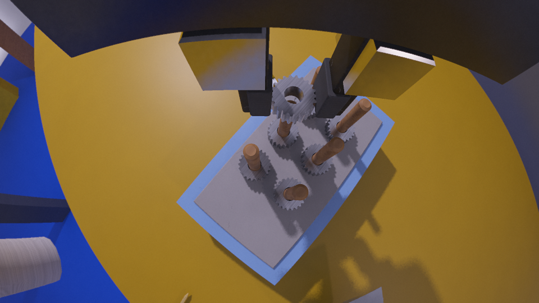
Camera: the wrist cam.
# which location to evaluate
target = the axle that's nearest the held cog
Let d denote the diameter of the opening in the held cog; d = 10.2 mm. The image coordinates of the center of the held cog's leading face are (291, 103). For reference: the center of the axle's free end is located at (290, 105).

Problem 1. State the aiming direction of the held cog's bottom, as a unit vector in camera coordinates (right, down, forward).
[-0.03, 0.20, 0.98]

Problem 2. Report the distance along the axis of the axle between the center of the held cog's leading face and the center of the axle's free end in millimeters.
2 mm

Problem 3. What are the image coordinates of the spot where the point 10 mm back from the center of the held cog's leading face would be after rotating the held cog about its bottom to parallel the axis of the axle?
(293, 95)

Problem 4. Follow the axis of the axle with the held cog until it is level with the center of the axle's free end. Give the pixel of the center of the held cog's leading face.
(290, 105)

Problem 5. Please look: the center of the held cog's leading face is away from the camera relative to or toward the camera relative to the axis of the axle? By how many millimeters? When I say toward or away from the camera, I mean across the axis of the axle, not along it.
0 mm

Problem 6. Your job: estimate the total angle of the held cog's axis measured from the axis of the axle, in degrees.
0
